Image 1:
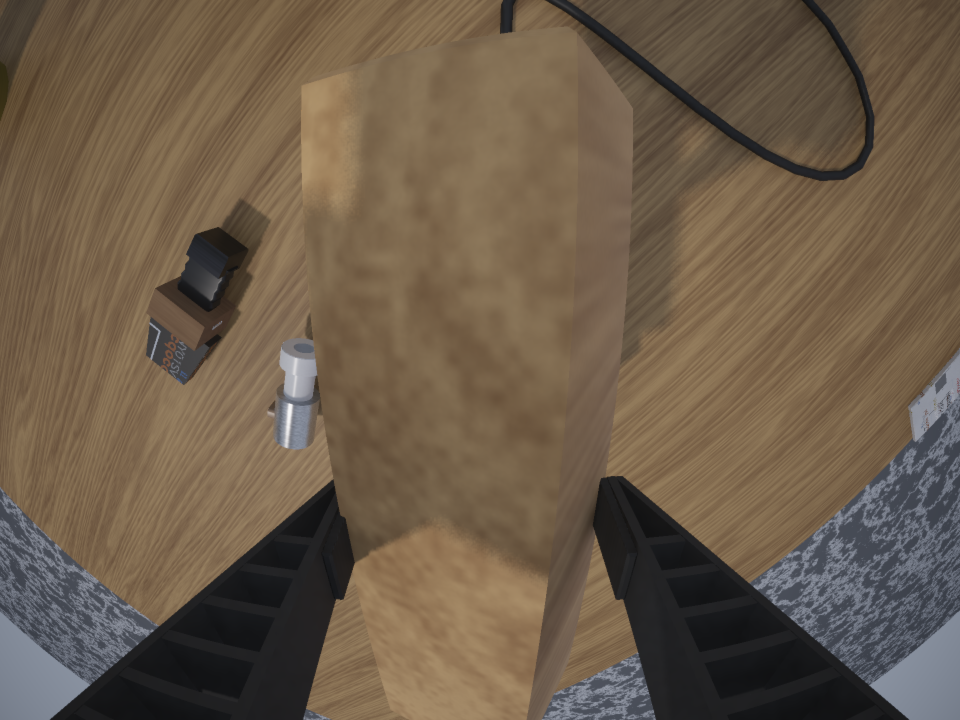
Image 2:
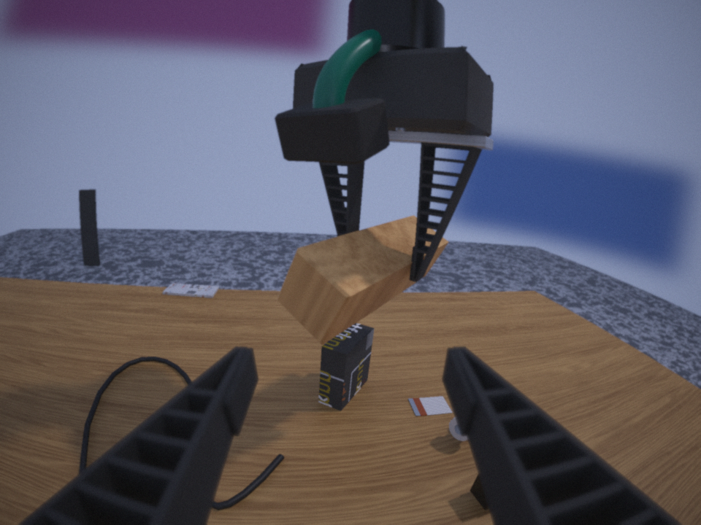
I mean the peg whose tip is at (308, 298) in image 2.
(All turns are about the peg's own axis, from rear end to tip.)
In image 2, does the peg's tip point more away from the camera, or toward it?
toward
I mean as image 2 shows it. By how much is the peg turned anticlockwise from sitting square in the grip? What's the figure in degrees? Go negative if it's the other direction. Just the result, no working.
-26.4
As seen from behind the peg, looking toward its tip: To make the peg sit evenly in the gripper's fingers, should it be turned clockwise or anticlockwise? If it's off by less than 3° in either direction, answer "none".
clockwise
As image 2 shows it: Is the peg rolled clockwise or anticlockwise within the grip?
clockwise
